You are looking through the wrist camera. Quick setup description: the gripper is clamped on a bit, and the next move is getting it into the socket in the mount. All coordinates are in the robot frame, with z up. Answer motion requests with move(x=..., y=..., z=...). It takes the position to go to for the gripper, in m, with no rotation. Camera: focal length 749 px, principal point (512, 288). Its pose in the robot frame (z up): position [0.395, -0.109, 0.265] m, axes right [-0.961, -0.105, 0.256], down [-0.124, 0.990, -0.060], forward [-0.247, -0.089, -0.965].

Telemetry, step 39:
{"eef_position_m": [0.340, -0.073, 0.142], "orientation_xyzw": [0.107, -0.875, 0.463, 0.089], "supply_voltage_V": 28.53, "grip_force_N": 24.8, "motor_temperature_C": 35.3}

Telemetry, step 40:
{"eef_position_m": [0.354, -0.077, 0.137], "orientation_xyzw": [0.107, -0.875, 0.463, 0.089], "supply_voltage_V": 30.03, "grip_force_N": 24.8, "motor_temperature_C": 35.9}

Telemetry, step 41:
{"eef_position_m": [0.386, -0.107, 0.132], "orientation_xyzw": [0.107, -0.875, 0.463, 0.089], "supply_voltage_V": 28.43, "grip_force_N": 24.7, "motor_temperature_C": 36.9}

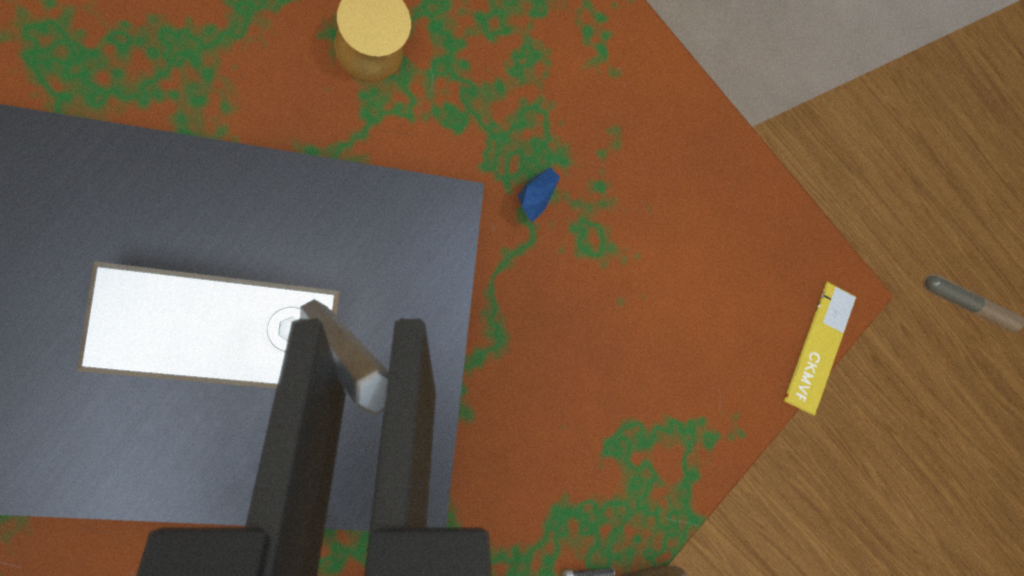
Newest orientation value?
[0.107, -0.875, 0.463, 0.089]
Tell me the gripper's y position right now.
-0.107 m
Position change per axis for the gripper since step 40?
[0.032, -0.030, -0.005]
